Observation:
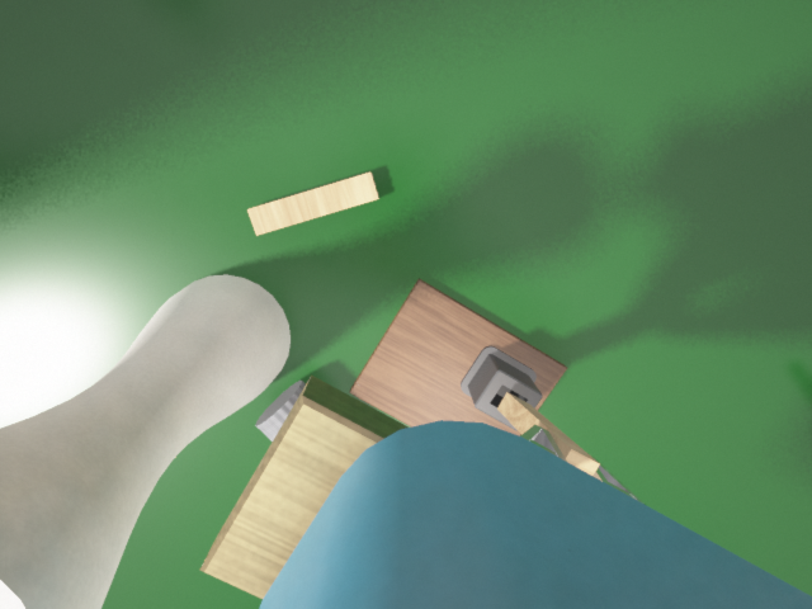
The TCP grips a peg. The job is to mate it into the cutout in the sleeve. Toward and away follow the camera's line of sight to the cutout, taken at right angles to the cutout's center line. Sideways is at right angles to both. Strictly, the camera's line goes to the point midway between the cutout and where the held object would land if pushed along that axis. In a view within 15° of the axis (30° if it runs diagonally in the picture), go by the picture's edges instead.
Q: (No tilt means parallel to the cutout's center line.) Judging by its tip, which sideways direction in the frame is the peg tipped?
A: Left

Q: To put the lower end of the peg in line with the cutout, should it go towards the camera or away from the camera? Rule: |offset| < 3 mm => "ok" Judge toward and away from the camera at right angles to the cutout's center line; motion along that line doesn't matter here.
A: ok

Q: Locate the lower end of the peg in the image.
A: (513,406)

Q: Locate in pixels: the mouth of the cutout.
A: (508,401)

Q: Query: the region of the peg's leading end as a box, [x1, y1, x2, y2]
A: [497, 391, 529, 420]

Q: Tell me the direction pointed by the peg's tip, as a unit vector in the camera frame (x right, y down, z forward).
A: [-0.18, -0.15, 0.97]

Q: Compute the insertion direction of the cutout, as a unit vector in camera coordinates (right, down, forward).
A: [-0.03, -0.22, 0.98]

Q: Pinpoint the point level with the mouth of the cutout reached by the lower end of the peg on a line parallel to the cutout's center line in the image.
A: (511,402)

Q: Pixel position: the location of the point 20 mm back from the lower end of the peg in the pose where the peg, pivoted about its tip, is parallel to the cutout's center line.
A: (532,442)

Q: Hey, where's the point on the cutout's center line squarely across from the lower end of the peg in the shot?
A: (511,405)
